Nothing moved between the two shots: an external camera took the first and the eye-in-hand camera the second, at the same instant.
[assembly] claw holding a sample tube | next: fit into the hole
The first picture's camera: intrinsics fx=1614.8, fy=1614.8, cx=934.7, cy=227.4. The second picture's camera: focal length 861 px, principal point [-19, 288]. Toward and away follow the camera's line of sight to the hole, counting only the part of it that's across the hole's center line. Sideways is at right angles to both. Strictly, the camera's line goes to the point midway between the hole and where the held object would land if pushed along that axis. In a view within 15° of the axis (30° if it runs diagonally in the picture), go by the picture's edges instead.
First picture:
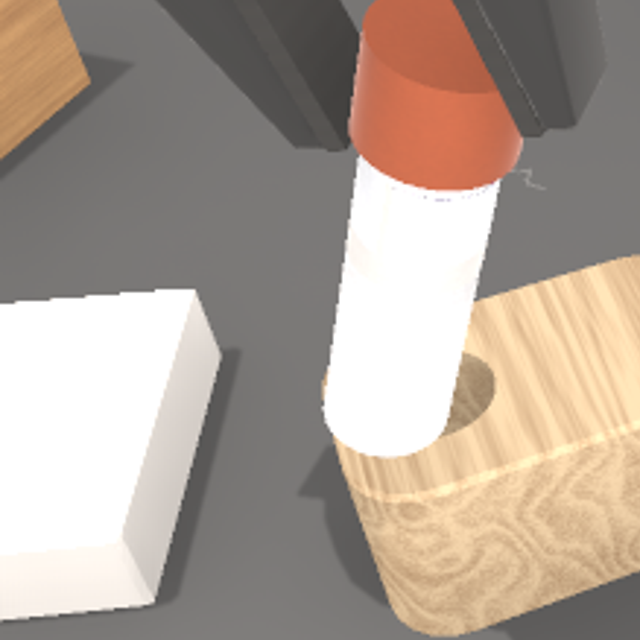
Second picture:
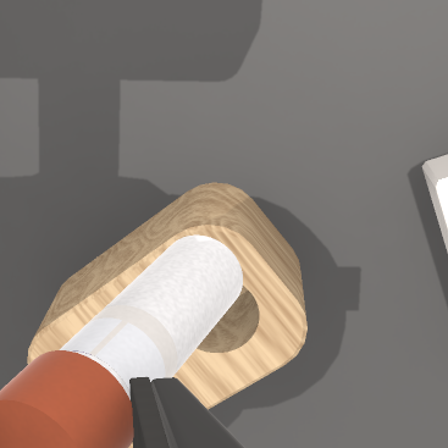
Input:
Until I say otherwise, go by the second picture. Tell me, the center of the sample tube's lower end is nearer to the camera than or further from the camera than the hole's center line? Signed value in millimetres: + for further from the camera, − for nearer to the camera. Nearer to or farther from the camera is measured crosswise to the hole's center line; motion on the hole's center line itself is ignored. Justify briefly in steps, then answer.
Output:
The second picture: leading end at [204, 271], hole at [215, 315]
The first picture: leading end at [385, 415], hole at [434, 393]
Let g be the gap along the axis, d the offset away from the second picture's camera, and s the offset to the right in the second picture
s ≈ -2.8 mm
In the second picture it looks -7.1 mm out along the axis: 0.41 g + 0.91 d + 0.02 s = -7.1
In the first picture it looks -0.8 mm out along the axis: 0.71 g + 0.52 d + 0.47 s = -0.8
Solving: g = 9.5 mm, d = -12.0 mm
Final answer: -12.0
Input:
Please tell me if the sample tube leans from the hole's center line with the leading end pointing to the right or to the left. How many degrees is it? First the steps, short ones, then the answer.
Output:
Leading end at [204, 271]
50 mm back along its center line: [53, 431]
If it were straight, that would be at [180, 429]
The difference has a component of 127.8 px to the left
At about 8.4 px/mm, that's 127.8 / 8.4 = 15.2 mm
Its rear end leans asin(15.2 / 50) = 18° that way, so its leading end points to the right
Final answer: 18° right
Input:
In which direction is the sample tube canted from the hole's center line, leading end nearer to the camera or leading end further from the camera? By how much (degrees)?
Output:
6° nearer
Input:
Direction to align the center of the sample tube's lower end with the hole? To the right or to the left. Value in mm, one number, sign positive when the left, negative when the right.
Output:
-2.8
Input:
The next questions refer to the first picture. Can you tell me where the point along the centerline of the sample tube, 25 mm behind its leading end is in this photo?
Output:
[412, 266]
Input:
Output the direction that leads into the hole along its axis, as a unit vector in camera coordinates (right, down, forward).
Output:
[-0.01, 0.75, 0.66]
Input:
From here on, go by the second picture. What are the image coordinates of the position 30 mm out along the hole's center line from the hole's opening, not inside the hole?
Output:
[206, 396]
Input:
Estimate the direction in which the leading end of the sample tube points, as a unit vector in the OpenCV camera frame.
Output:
[0.56, -0.42, 0.72]
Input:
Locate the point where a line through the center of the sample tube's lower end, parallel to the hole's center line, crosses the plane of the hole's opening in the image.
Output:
[207, 251]
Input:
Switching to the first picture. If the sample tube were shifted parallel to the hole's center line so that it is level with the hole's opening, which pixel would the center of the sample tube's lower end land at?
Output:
[402, 468]
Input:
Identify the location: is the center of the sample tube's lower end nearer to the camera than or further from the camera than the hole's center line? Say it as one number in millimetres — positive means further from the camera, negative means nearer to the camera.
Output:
-10.7
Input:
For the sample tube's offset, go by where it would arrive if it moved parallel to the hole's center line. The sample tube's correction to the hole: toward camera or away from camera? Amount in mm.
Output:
Away from camera, 10.7 mm.
